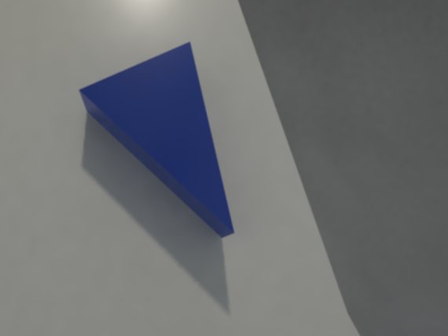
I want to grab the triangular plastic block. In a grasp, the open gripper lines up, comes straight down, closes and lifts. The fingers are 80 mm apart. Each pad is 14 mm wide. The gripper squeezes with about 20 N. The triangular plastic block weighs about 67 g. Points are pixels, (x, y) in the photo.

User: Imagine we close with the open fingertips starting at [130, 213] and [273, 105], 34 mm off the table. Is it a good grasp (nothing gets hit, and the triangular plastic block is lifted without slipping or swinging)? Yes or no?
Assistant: No
